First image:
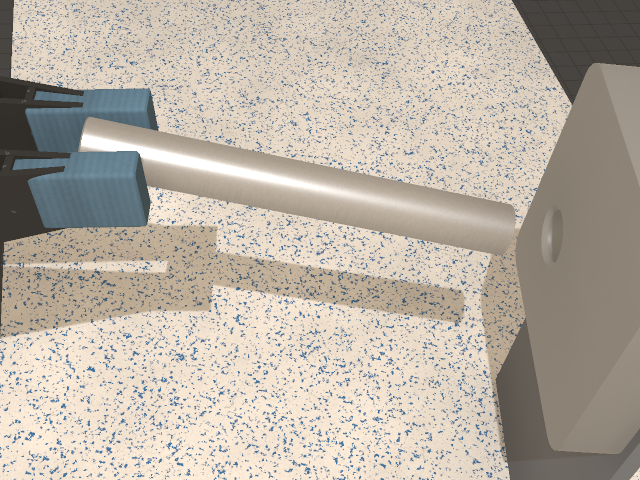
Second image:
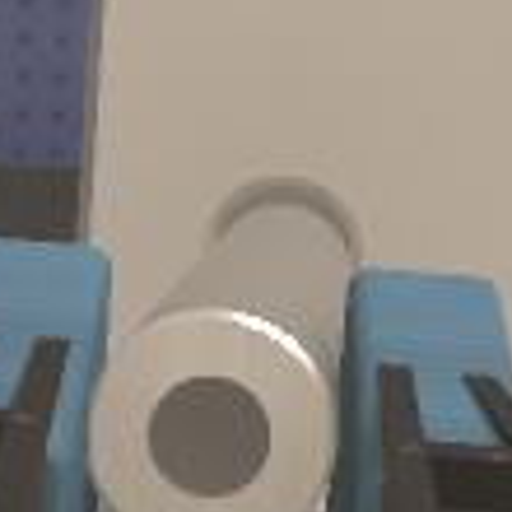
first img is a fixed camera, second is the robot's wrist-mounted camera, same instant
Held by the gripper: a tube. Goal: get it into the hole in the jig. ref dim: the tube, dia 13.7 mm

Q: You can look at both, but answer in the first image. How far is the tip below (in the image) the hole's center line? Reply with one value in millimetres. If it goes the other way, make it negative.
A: -0.5
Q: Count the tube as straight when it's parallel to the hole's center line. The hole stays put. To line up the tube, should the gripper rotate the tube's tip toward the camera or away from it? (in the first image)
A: Rotate the tip 5° toward the camera.
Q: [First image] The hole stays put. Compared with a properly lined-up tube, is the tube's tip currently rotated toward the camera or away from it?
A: The tip is rotated 5° away from the camera.
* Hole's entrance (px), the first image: [551, 235]
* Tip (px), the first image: [504, 229]
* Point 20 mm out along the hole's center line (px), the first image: [477, 229]
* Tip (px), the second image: [280, 274]
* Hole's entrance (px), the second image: [282, 254]
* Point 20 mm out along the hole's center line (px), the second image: [278, 299]
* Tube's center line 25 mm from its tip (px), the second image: [270, 297]
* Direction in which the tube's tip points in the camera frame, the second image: [0.05, -0.16, 0.99]
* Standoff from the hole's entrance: 13.0 mm
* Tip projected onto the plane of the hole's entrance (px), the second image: [283, 246]
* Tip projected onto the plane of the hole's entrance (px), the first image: [552, 233]
